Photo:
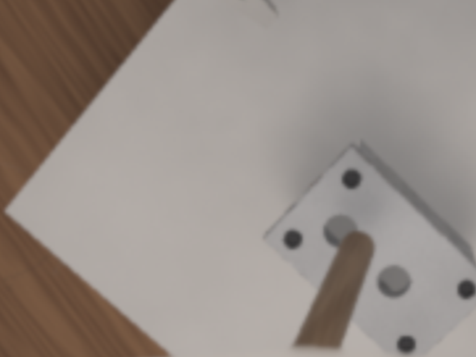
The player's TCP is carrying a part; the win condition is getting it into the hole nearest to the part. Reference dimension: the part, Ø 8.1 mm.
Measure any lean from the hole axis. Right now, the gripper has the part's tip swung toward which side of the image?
Right

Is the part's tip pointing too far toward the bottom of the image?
No

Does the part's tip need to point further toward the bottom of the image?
Yes

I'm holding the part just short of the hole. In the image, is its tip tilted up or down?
Up

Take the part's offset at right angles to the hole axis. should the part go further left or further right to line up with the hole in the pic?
further left
